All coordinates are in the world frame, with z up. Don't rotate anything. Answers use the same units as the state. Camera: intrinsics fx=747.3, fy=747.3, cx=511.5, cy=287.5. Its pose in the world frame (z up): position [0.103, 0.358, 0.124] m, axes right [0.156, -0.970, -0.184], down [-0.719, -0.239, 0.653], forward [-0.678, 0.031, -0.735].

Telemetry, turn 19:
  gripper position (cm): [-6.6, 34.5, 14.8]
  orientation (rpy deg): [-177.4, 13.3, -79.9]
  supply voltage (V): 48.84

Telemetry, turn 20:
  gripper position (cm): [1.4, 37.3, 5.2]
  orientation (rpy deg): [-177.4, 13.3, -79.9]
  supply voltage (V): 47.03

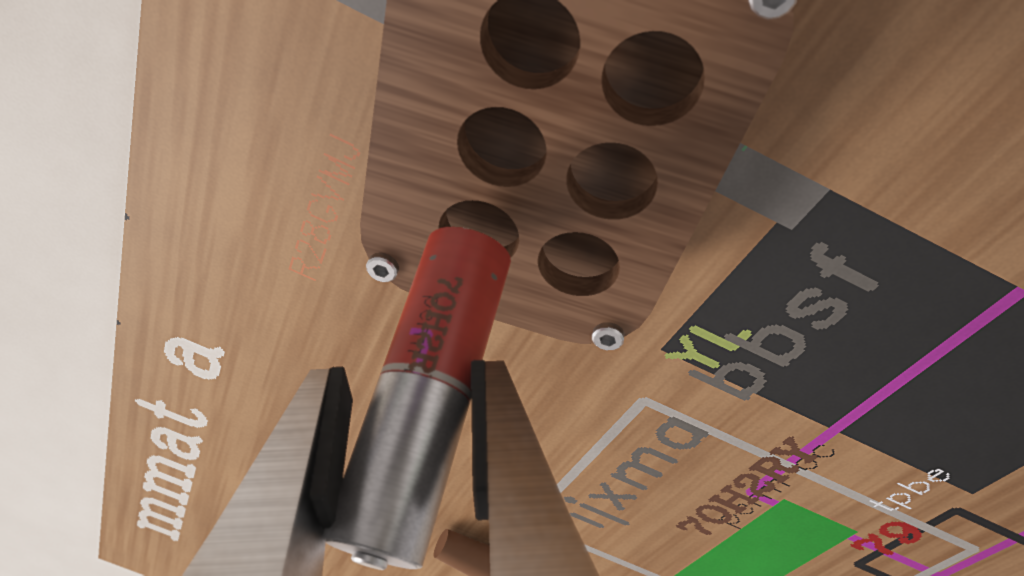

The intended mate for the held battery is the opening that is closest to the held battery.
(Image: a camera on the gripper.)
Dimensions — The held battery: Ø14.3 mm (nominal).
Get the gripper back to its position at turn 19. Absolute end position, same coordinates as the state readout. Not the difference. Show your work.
Now at [1.4, 37.3, 5.2]
Move by [-8.0, -2.8, 9.6]
x: 1.4 - 8.0 = -6.6
y: 37.3 - 2.8 = 34.5
z: 5.2 + 9.6 = 14.8
Final answer: [-6.6, 34.5, 14.8]
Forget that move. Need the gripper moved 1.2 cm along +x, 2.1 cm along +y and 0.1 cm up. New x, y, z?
[2.6, 39.4, 5.3]
